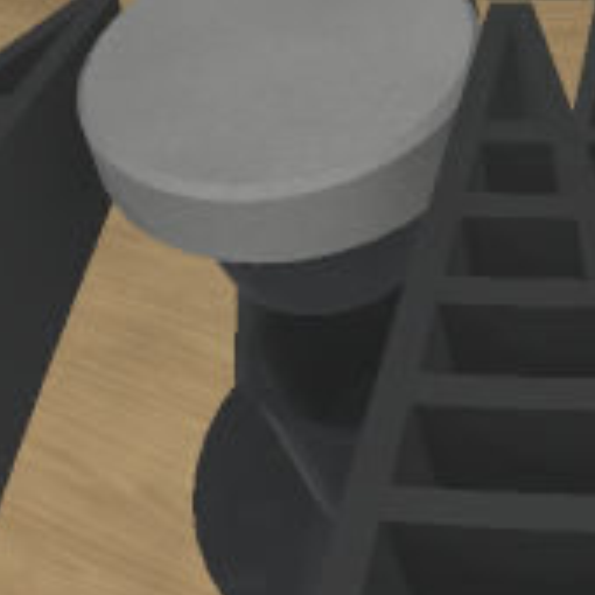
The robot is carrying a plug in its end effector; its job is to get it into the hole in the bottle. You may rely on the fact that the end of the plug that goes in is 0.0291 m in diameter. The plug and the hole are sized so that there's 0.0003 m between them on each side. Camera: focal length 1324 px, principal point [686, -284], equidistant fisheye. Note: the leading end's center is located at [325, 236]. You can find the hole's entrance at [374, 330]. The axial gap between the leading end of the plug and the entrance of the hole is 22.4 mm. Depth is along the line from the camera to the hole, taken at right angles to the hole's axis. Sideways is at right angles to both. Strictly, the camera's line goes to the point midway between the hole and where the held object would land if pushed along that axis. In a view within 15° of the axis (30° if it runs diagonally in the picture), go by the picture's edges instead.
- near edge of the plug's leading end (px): [355, 308]
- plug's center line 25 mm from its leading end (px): [276, 57]
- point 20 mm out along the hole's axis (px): [328, 221]
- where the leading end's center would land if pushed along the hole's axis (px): [377, 359]
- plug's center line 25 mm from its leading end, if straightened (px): [256, 64]
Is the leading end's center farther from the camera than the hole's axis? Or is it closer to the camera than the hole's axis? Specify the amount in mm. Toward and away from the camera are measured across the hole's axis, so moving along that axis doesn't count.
closer, 4.5 mm
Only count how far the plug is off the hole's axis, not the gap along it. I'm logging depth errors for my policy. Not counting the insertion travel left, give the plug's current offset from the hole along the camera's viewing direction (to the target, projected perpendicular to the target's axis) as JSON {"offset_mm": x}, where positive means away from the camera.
{"offset_mm": -4.5}
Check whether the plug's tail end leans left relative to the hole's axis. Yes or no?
no
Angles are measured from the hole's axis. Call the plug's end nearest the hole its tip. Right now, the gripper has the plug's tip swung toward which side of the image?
Left
